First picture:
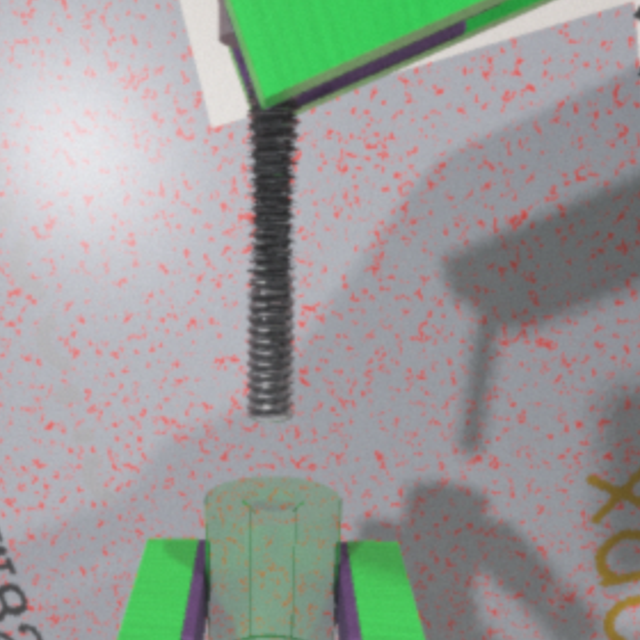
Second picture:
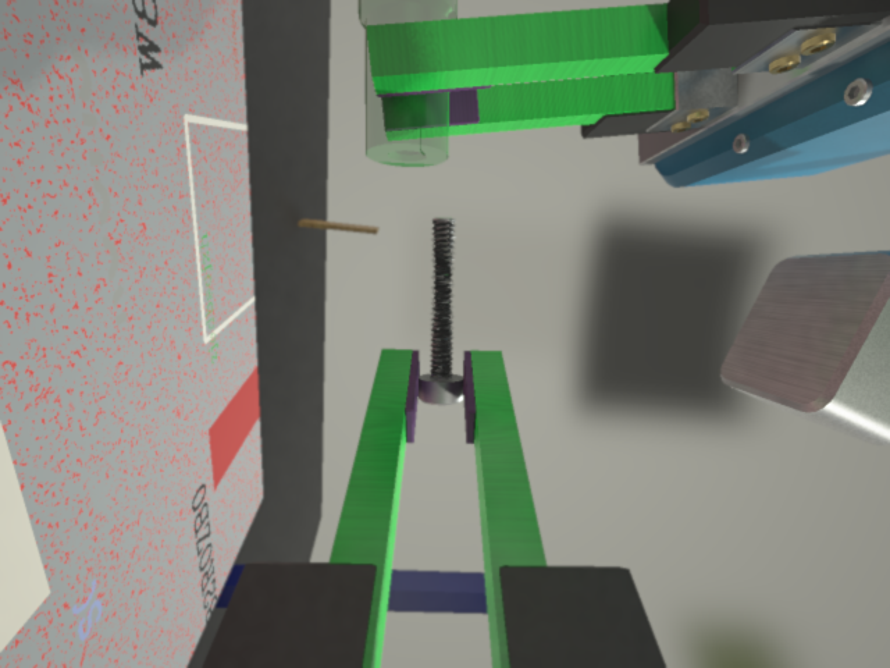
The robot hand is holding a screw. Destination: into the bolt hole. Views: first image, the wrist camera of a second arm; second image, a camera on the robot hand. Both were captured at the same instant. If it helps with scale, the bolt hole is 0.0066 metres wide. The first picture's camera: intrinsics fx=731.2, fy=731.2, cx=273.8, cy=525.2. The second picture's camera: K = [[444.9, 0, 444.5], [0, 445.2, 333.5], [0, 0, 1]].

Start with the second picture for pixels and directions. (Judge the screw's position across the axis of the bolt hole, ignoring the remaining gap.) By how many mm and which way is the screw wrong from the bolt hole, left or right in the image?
9.0 mm right
